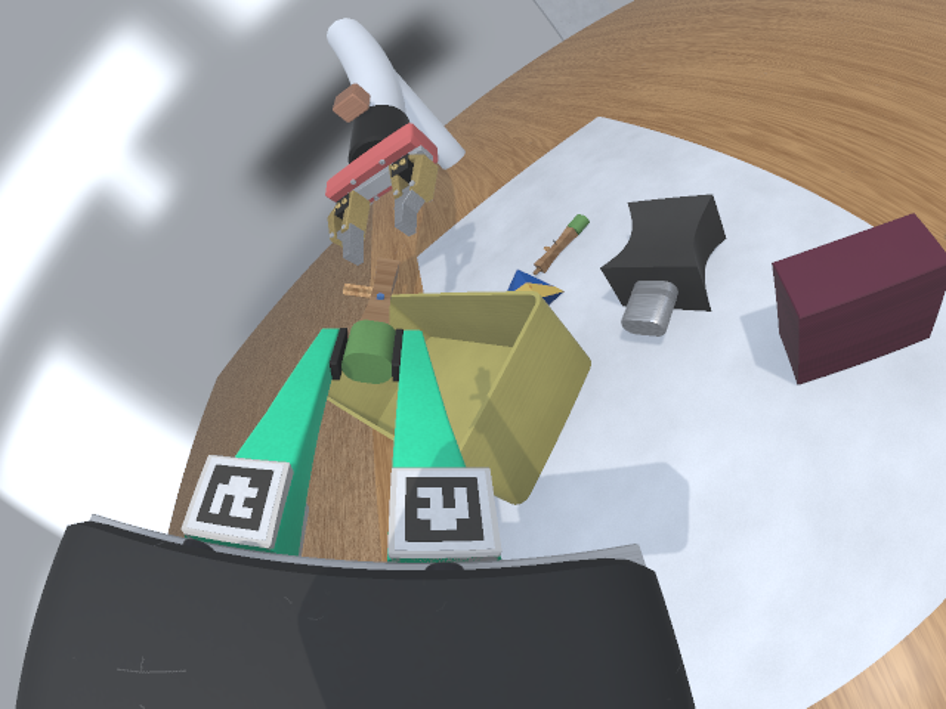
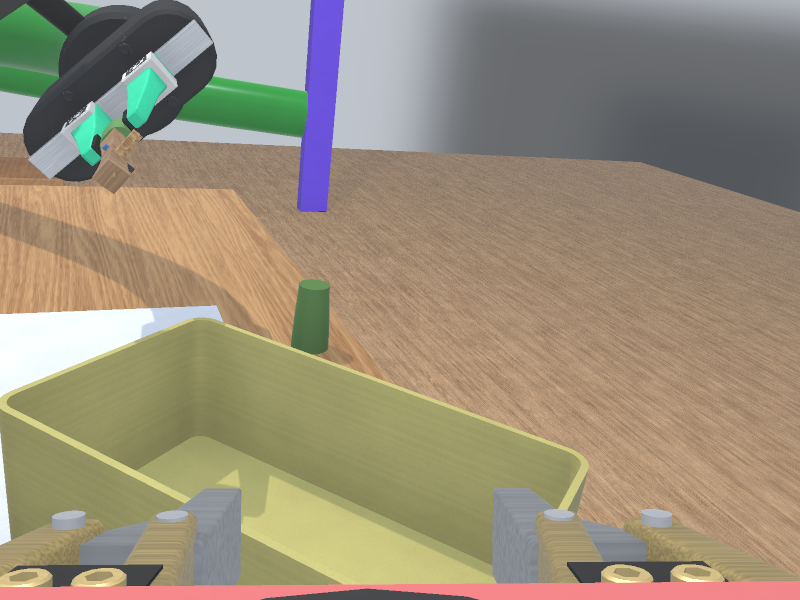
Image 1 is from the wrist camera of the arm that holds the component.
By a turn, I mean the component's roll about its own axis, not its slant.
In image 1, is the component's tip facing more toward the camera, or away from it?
away
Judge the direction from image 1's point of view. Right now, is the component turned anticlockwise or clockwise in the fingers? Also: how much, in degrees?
8° clockwise
